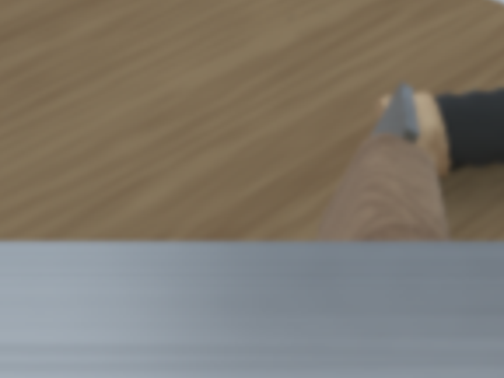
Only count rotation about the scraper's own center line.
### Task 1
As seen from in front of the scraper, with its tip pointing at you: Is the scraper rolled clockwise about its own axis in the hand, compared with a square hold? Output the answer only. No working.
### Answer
no
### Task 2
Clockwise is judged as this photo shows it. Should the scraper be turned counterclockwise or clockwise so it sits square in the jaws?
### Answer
counterclockwise
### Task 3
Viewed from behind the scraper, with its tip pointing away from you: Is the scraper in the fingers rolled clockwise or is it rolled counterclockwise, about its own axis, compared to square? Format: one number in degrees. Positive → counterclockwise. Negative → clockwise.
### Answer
-28
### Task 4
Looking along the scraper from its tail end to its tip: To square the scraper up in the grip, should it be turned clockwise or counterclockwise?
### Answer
counterclockwise
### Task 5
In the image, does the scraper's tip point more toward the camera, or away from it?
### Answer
away
